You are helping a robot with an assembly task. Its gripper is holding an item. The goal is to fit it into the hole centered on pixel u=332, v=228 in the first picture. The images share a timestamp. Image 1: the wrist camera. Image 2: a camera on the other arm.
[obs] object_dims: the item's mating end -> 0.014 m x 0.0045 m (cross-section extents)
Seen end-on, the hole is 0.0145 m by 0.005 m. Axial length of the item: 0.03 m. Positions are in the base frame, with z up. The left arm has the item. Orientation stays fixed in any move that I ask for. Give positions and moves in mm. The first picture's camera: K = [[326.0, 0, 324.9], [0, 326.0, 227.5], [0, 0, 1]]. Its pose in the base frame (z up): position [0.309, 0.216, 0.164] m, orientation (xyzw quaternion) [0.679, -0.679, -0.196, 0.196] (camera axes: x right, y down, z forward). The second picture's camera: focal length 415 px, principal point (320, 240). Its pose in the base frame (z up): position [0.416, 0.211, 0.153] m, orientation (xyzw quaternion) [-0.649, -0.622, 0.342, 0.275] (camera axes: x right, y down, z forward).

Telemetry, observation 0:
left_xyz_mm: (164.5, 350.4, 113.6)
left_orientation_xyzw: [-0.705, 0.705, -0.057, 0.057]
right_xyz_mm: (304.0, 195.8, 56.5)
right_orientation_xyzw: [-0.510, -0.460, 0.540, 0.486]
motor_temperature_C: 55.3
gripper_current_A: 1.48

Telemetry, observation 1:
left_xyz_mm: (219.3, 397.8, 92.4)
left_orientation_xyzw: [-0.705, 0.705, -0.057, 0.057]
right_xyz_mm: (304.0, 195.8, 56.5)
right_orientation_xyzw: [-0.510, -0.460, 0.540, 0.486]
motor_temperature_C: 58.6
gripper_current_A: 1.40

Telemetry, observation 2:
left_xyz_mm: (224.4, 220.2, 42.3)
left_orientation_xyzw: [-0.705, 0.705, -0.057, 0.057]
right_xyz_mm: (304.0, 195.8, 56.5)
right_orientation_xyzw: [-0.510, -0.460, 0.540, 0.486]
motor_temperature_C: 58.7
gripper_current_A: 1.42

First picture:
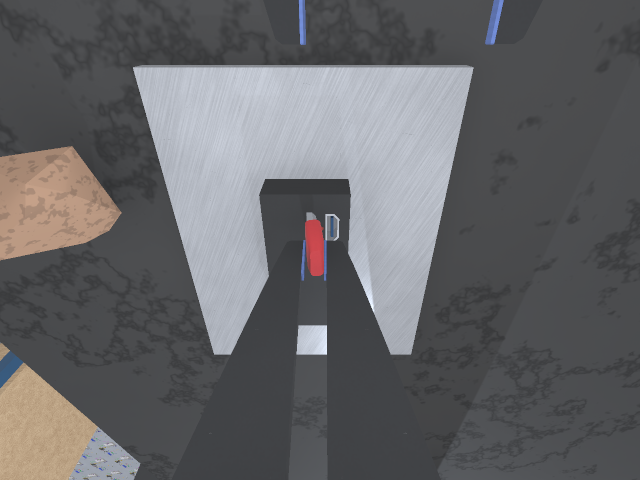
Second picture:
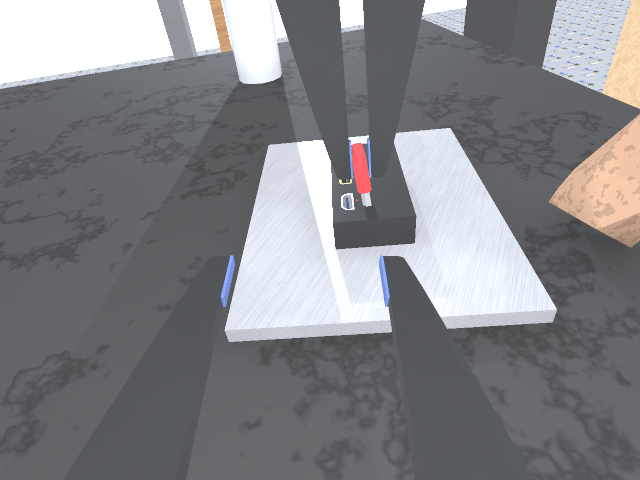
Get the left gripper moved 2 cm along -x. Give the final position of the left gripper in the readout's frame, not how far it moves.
(204.4, 220.2, 42.3)
